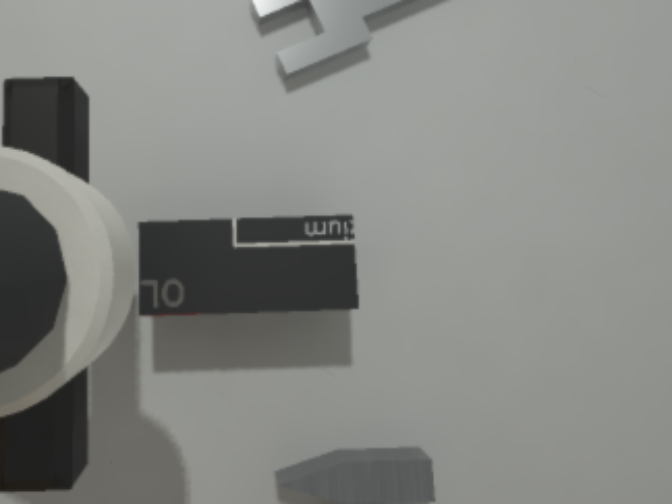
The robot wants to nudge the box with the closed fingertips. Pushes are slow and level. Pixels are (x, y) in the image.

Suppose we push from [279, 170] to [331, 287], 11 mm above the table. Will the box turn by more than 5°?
Yes.
